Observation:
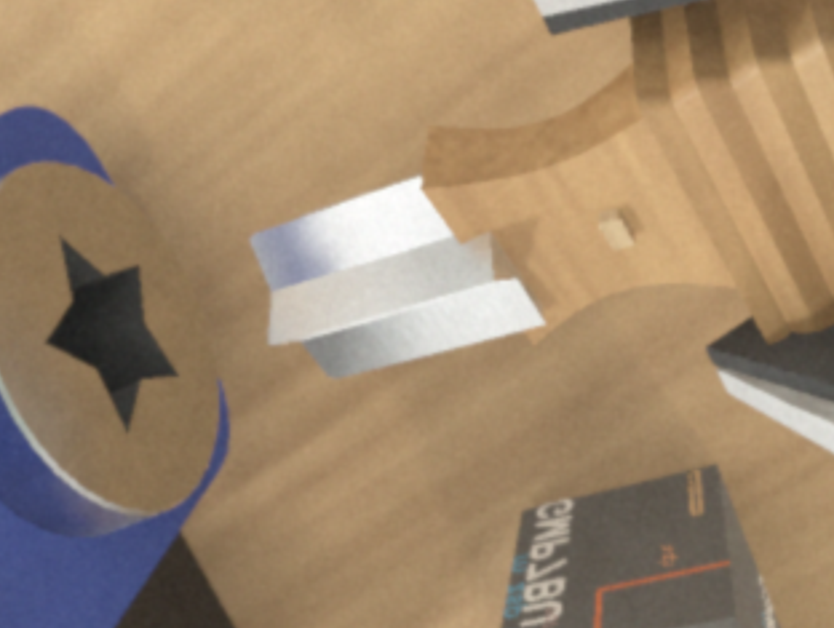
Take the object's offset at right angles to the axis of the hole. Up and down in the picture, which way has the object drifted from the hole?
Down

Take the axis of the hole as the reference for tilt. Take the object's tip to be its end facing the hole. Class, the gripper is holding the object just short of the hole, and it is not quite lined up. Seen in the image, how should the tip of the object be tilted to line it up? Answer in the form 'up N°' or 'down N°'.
down 5°

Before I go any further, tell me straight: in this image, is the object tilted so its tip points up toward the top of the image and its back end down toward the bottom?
Yes

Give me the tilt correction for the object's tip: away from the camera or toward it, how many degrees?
Toward the camera, 6°

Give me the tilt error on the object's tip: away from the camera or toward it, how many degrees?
Away from the camera, 6°

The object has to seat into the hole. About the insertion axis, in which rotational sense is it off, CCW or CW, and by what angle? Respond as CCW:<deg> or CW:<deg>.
CCW:26

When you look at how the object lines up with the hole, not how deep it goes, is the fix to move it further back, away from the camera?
No
